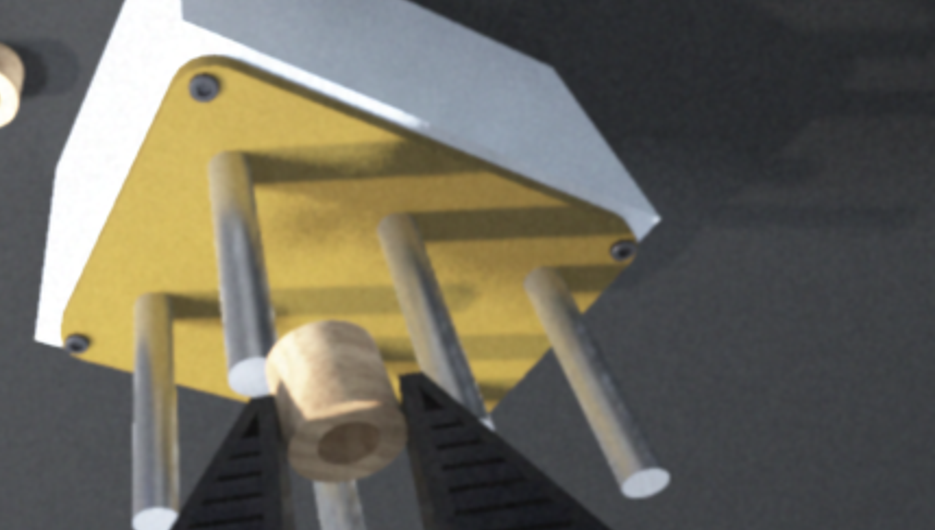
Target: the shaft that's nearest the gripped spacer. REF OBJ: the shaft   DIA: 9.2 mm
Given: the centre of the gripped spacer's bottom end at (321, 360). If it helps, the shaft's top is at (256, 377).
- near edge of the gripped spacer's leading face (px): (315, 320)
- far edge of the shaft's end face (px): (260, 395)
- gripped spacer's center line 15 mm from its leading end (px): (344, 432)
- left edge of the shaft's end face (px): (228, 382)
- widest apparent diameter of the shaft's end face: 56 px
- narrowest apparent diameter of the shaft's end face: 38 px
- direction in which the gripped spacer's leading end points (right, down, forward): [-0.17, -0.64, 0.75]
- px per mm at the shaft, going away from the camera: 4.2
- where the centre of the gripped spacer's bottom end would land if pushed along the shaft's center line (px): (319, 354)
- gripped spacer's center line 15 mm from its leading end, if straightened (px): (336, 433)
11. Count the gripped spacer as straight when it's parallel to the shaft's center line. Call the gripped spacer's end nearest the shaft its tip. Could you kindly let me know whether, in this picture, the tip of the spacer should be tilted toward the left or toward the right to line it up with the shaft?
The tip should be tilted toward the right.
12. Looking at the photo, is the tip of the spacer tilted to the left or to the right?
To the left.
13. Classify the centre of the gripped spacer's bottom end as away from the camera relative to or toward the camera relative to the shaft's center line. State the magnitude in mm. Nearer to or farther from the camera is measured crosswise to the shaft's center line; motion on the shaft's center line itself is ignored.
toward, 2.9 mm
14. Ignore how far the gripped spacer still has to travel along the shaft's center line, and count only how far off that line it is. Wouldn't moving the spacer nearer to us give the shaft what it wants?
No
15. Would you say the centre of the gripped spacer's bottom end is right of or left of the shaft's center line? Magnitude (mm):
right, 10.8 mm
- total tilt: 5 degrees
